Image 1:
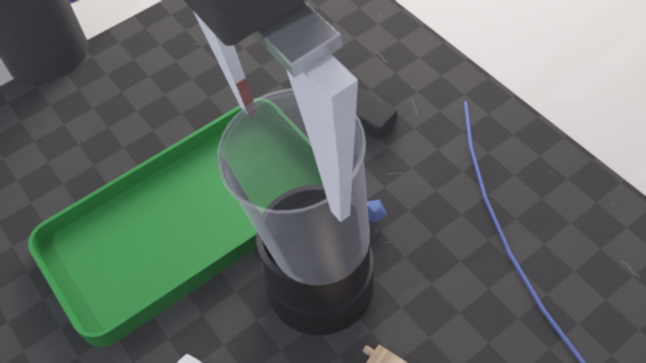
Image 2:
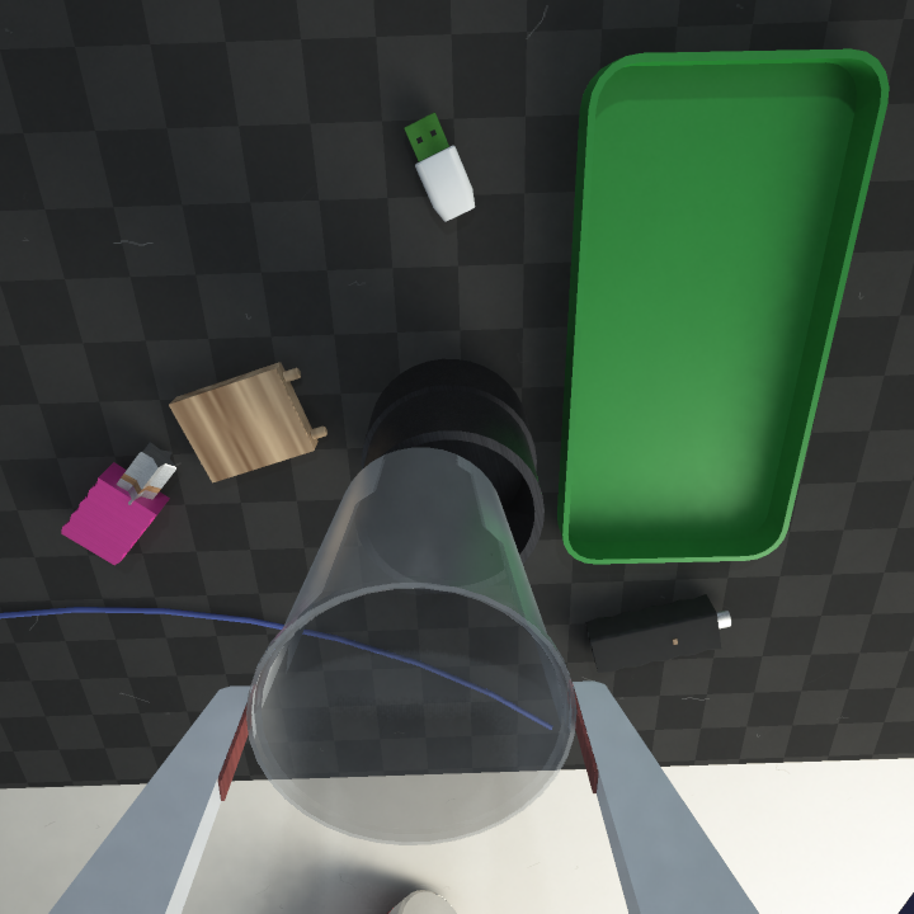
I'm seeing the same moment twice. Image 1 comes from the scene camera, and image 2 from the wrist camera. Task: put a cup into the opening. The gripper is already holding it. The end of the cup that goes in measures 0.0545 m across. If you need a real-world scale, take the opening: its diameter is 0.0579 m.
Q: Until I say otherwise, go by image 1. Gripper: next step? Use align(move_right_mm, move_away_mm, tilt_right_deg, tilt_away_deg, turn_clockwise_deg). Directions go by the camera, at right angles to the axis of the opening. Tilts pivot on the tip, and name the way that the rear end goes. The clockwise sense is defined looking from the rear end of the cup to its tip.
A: align(-3.7, 8.5, 5, 2, 0)
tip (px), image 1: (320, 239)
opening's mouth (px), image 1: (312, 232)
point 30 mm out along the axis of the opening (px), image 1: (308, 204)
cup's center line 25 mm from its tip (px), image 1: (313, 218)
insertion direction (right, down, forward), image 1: [0.06, 0.56, 0.83]
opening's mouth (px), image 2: (449, 517)
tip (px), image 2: (421, 524)
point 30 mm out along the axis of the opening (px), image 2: (450, 569)
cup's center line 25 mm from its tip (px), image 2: (420, 562)
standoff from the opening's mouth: 5.8 mm
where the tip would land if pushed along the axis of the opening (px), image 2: (422, 515)
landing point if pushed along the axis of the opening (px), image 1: (321, 244)
